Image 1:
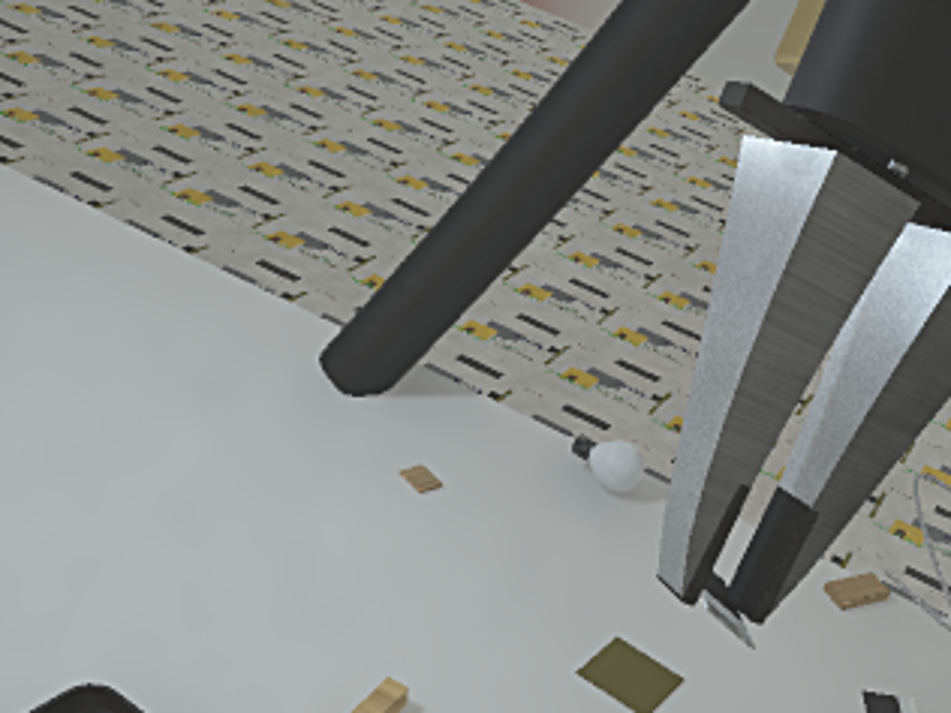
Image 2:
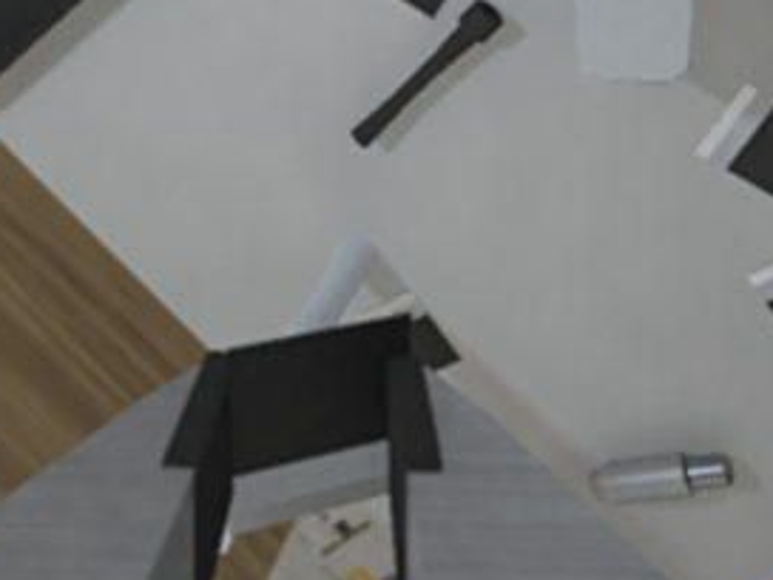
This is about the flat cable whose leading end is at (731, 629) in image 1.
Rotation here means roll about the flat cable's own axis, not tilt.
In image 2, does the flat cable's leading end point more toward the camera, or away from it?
Away
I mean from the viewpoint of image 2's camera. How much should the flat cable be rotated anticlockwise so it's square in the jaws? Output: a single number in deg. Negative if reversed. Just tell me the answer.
-21
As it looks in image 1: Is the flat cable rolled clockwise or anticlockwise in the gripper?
Clockwise
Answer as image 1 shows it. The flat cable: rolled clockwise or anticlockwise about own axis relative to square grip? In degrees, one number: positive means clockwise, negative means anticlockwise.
21
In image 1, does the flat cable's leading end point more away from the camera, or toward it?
Toward
